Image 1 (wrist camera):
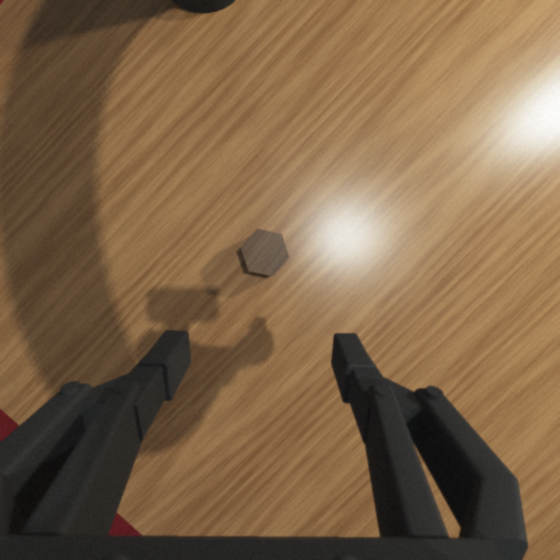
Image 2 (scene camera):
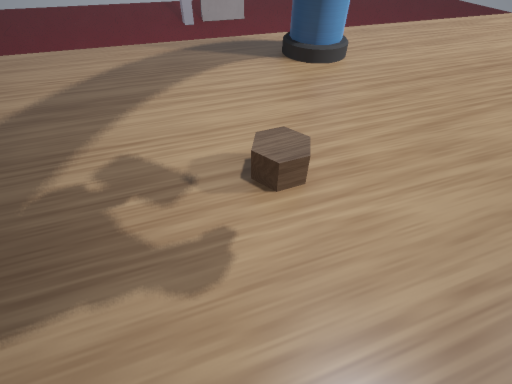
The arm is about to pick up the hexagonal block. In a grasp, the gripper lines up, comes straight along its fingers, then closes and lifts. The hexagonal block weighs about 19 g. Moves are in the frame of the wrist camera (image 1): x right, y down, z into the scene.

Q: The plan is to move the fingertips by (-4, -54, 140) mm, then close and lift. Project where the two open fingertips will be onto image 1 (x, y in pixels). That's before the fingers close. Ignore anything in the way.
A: (234, 253) and (299, 254)

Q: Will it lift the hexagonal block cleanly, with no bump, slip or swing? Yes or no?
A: Yes

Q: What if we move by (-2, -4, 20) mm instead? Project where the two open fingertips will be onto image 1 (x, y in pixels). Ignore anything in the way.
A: (200, 330) and (320, 331)

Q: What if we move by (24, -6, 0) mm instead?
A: (245, 332) and (386, 334)
